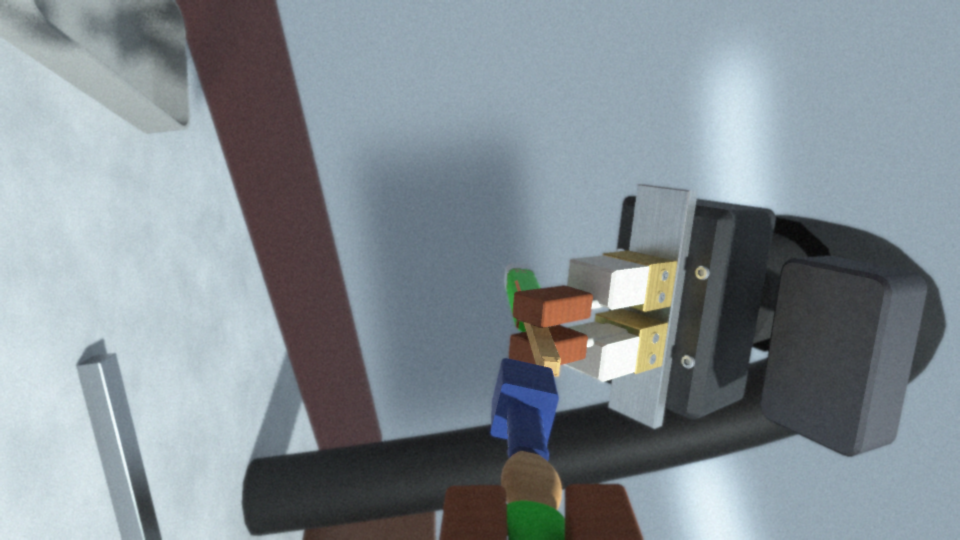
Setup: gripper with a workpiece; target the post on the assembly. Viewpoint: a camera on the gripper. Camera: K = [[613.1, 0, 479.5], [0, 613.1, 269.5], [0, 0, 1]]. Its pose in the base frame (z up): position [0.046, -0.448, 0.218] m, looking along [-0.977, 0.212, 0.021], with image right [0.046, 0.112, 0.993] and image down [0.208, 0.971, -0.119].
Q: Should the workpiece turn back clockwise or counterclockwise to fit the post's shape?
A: counterclockwise
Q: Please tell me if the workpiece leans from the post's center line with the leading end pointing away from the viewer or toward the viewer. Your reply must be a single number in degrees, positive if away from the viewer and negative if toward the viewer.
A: +1
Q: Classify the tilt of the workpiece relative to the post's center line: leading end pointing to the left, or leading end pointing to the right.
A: right
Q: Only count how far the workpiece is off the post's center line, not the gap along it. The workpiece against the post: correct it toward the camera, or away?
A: away
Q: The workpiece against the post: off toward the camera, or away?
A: toward the camera
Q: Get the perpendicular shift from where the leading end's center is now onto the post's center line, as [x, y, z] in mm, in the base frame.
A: [0.3, 4.1, 8.8]
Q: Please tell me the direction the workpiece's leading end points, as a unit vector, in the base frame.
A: [-1.00, 0.01, 0.07]
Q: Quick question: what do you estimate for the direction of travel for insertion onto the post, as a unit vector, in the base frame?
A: [-1.00, 0.00, 0.03]
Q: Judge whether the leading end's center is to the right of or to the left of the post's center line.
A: left
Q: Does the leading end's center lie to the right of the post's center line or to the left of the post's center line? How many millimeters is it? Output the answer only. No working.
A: 8 mm left
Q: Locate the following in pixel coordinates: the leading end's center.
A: (521, 386)
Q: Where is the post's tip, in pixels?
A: (550, 367)
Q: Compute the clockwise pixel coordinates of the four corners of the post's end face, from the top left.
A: (542, 359), (559, 360), (557, 376), (540, 375)
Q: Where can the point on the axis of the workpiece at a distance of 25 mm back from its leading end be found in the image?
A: (526, 437)
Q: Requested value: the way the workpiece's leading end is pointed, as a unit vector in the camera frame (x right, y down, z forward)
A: [0.03, -0.21, 0.98]
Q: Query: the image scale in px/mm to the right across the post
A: 3.8
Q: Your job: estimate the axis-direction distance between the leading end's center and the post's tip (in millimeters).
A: 19
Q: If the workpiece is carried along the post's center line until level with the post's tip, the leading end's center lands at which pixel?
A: (515, 357)
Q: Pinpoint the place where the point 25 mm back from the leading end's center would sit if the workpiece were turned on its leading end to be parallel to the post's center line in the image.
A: (532, 437)
